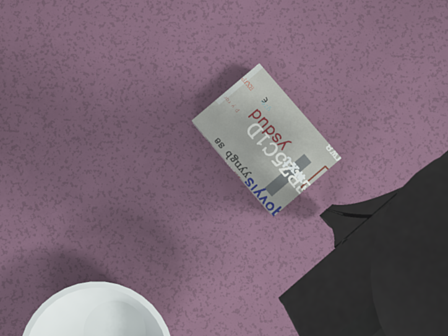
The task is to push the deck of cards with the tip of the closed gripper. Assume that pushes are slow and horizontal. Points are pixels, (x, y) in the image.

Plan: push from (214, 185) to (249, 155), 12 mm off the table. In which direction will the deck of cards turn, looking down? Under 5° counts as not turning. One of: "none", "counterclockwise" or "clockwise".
none
